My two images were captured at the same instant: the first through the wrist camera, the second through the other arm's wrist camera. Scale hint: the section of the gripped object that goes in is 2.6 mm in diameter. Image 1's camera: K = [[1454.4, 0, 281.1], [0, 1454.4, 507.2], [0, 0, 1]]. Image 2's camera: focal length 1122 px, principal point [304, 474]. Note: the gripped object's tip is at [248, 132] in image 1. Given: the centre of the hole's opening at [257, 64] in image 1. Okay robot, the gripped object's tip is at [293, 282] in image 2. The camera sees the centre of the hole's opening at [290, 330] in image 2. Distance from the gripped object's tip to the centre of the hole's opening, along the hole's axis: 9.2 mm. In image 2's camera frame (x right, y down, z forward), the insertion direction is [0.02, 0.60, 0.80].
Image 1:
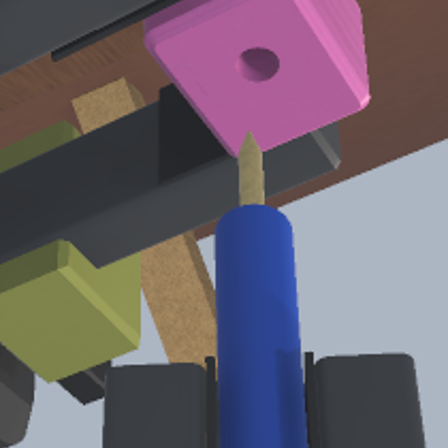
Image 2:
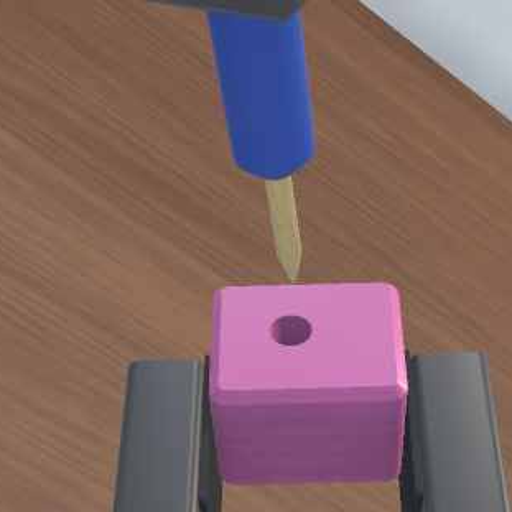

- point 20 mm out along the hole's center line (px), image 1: [264, 196]
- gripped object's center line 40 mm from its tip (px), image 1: [261, 405]
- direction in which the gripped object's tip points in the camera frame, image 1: [-0.04, -0.79, 0.61]
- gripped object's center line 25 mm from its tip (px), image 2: [261, 70]
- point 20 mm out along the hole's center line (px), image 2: [285, 190]
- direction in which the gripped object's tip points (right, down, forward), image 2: [0.11, 0.64, 0.76]
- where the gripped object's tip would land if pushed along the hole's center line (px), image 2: [295, 341]
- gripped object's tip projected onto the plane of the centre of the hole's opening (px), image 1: [246, 74]
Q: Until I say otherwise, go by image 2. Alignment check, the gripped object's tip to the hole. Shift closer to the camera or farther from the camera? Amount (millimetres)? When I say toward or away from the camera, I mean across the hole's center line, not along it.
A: farther, 1.8 mm
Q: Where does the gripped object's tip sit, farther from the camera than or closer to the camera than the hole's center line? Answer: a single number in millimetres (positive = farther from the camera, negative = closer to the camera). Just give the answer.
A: -1.8
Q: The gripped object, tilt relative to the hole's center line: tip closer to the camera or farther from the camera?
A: closer
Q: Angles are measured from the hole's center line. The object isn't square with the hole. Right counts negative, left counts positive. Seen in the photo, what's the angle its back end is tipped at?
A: 5°
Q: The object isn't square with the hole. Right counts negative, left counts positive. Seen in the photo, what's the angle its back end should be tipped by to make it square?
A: -5°
